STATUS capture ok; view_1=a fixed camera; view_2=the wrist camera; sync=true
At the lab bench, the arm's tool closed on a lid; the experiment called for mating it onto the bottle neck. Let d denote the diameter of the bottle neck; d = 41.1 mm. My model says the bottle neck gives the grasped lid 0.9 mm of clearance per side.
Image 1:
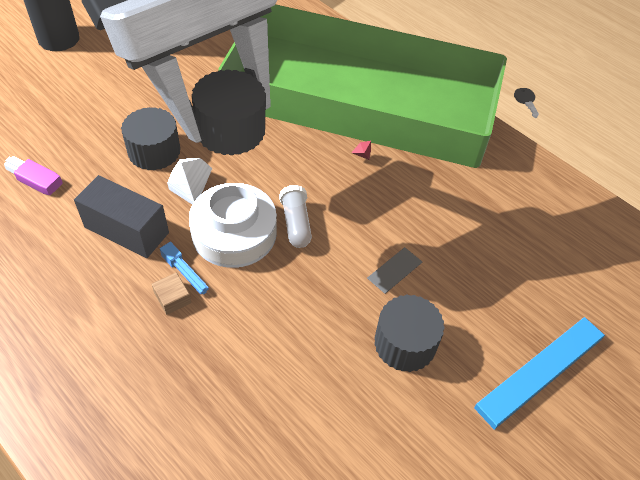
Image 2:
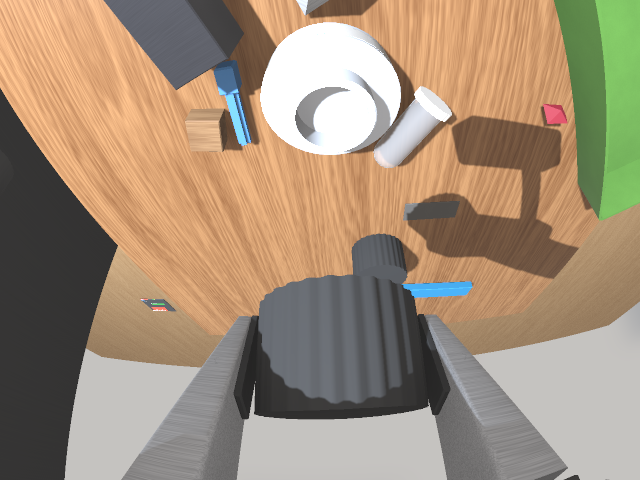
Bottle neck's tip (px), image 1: (231, 202)
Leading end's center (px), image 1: (230, 129)
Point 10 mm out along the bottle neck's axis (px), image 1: (230, 194)
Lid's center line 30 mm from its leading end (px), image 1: (229, 95)
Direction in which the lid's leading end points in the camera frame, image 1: [-0.08, 0.57, 0.82]
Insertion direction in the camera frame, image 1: [-0.04, 0.59, 0.81]
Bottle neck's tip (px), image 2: (332, 119)
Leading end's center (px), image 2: (337, 310)
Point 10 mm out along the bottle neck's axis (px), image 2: (333, 131)
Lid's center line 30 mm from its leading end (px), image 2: (341, 410)
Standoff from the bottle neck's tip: 87.0 mm
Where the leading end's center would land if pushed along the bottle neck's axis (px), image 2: (330, 135)
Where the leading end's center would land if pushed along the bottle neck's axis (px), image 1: (237, 210)
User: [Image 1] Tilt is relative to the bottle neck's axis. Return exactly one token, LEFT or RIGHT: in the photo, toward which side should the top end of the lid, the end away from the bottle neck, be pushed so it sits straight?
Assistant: LEFT
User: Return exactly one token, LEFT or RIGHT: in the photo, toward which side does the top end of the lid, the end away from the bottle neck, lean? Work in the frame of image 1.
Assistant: RIGHT
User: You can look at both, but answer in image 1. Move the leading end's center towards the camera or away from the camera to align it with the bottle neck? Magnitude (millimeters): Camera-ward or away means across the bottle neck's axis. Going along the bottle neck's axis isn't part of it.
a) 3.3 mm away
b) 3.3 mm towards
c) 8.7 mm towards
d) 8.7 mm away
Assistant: d
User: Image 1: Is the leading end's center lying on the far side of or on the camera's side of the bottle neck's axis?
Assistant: Camera's side
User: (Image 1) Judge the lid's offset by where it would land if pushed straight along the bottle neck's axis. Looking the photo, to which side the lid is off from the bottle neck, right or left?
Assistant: Right
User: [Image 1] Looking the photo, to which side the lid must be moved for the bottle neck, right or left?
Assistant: Left
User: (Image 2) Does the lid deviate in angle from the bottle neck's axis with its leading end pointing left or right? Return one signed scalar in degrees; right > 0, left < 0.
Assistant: -1
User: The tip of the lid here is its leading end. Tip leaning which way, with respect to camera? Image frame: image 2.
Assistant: Toward the camera.
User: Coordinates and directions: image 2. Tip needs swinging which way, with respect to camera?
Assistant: Away from the camera.
